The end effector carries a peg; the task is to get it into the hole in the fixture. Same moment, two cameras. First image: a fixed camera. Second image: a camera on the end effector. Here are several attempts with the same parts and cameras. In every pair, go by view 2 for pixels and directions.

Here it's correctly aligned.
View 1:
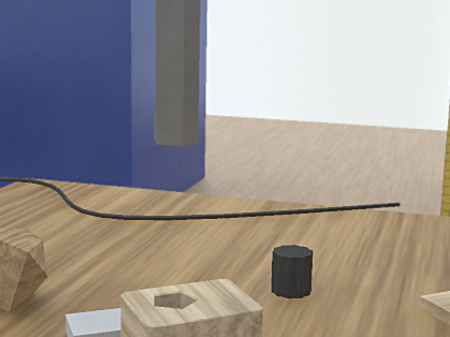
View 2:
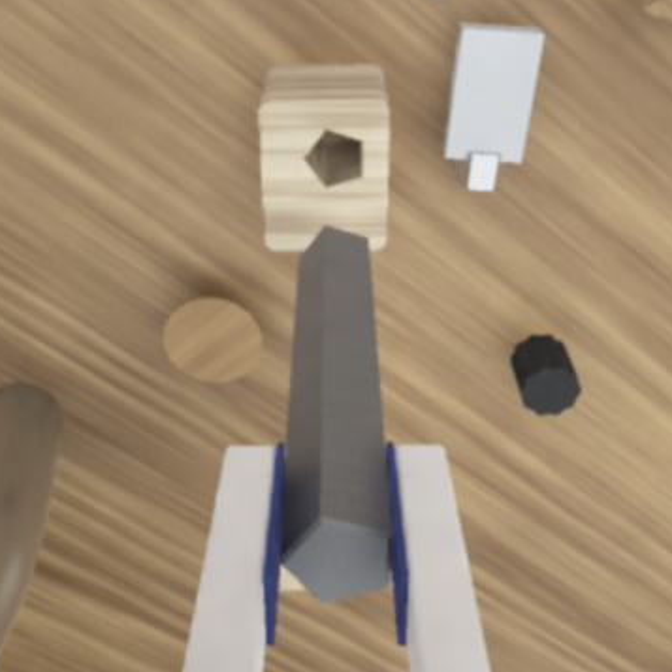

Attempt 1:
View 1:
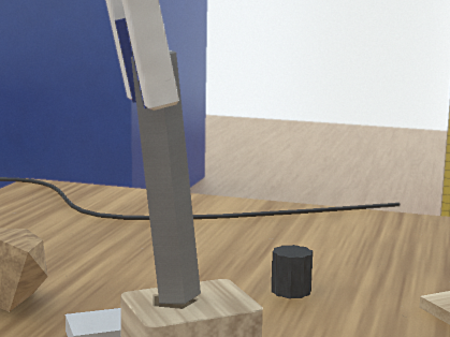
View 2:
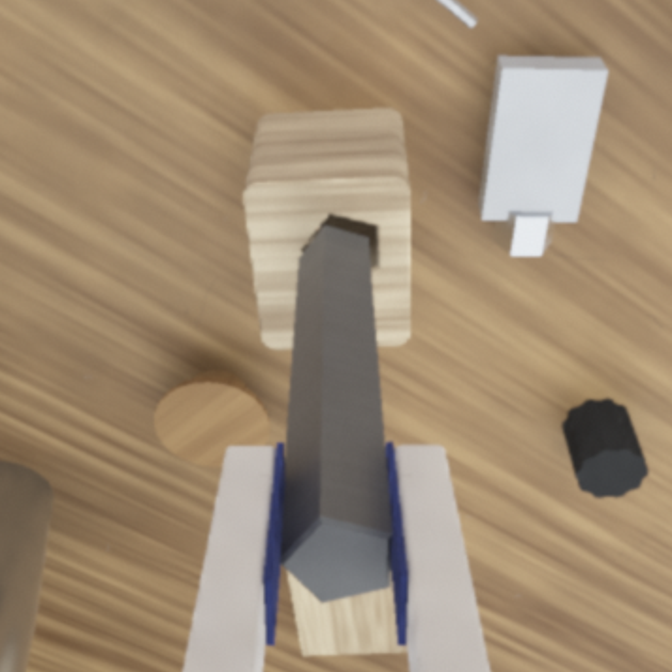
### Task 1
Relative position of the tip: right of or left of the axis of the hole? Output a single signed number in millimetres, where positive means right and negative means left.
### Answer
-1.7

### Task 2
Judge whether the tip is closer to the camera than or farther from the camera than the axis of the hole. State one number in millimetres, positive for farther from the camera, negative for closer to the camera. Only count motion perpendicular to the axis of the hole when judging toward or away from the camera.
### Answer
+1.5

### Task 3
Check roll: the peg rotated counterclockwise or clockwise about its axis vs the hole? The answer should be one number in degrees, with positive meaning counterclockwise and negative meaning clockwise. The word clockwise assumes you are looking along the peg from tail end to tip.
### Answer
-3

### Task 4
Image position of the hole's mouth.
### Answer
(344,248)

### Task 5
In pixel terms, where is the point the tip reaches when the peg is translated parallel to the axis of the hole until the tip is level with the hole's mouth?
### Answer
(337,253)

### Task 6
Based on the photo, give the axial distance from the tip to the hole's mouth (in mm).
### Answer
1.6
